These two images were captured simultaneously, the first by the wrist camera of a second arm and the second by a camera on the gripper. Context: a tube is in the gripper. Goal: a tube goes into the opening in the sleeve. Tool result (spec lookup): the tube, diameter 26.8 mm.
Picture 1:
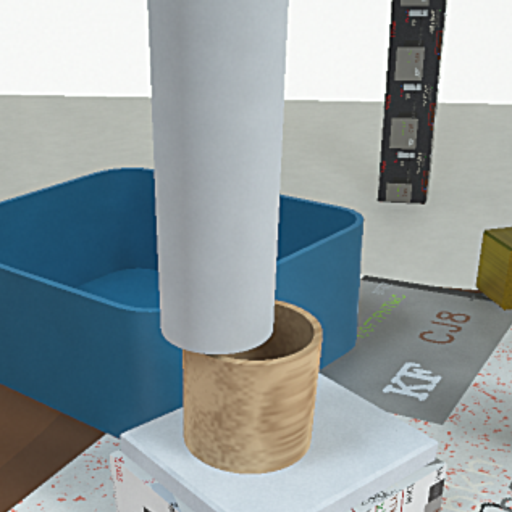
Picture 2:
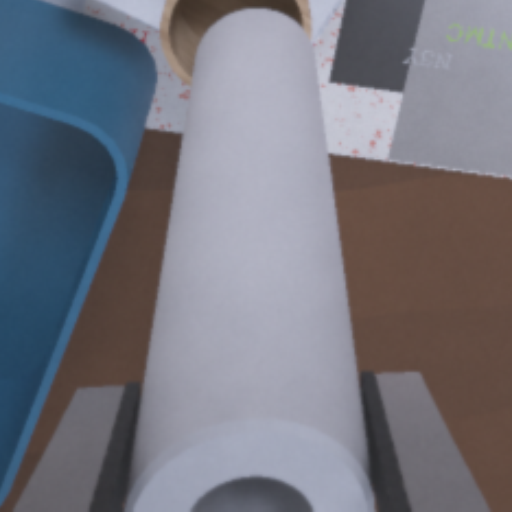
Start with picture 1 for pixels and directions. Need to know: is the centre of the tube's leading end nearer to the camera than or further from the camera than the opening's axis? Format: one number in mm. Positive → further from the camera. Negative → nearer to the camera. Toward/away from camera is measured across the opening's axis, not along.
-1.6

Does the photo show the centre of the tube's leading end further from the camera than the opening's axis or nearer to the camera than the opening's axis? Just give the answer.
Nearer

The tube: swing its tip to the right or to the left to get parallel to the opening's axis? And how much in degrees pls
0.9 deg left

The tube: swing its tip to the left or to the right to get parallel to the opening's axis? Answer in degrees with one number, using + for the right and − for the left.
-0.9

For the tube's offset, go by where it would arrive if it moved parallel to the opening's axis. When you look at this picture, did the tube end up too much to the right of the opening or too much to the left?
left

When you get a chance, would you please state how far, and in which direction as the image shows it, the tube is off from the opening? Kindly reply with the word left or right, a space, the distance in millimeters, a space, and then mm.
left 8.5 mm
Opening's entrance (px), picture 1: (252, 329)
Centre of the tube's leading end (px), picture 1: (217, 326)
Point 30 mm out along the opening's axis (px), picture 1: (258, 206)
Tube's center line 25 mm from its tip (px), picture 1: (217, 224)
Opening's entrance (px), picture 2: (236, 30)
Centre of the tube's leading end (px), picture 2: (255, 64)
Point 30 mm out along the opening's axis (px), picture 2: (232, 93)
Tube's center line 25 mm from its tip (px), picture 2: (254, 121)
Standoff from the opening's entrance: 1.3 mm
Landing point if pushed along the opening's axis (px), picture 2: (255, 62)
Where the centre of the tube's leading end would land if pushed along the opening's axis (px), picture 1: (216, 331)
